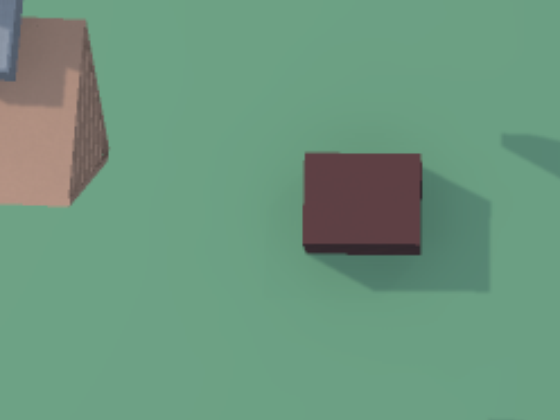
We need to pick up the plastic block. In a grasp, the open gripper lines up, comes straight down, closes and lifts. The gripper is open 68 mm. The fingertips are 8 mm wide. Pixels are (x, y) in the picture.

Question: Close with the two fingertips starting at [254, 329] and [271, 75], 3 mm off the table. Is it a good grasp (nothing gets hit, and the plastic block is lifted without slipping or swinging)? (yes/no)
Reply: no
